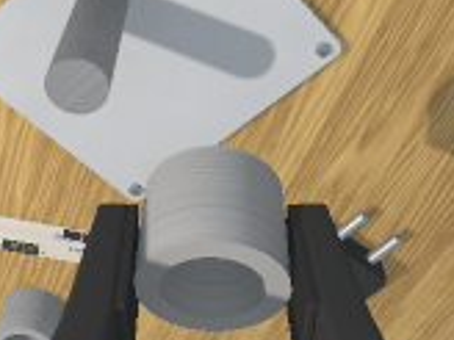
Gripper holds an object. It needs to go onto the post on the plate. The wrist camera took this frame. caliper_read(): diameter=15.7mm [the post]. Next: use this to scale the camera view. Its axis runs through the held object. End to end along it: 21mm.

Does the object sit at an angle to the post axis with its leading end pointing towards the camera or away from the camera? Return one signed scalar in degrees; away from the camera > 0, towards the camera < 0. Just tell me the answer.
-8
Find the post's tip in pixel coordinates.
[76, 87]
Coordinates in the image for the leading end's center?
[214, 193]
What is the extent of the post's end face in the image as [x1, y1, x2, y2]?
[44, 58, 109, 114]
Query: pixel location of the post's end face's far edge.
[75, 114]
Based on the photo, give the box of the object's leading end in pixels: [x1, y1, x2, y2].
[146, 144, 282, 235]
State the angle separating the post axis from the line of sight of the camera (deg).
33°
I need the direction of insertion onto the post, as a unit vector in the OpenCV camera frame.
[0.00, -0.51, 0.86]
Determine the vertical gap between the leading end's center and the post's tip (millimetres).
36.7 mm
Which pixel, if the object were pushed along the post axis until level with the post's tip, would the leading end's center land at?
[209, 92]
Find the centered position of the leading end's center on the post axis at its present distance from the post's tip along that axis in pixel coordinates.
[46, 187]
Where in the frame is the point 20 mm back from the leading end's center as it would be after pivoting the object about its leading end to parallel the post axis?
[217, 274]
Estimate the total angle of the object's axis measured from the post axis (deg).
8°
